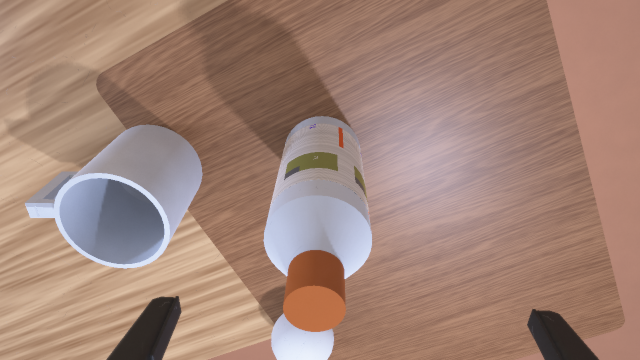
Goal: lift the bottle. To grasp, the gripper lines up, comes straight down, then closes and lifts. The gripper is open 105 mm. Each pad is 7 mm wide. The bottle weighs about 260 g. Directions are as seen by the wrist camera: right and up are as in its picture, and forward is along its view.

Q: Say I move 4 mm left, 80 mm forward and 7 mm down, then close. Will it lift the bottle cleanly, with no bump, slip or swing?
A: Yes
